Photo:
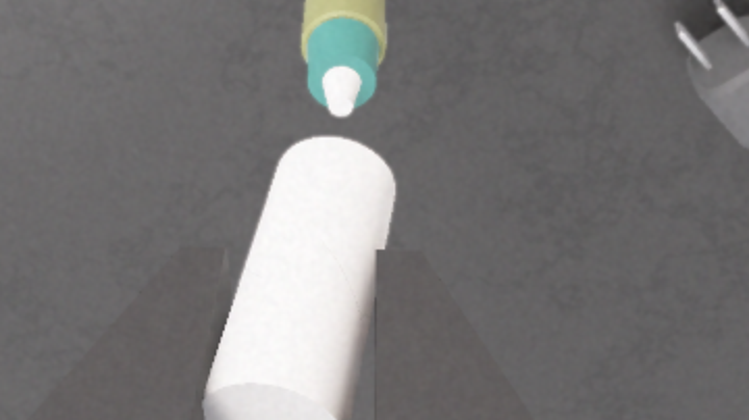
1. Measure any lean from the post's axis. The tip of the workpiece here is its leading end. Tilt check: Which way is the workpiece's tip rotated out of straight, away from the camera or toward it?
The tip is rotated 2° toward the camera.

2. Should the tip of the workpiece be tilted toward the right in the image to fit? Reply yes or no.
no

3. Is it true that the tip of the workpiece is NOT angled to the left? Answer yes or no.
yes

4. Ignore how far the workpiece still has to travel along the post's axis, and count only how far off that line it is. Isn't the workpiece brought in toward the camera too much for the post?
Yes

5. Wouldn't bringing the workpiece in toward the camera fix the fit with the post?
No
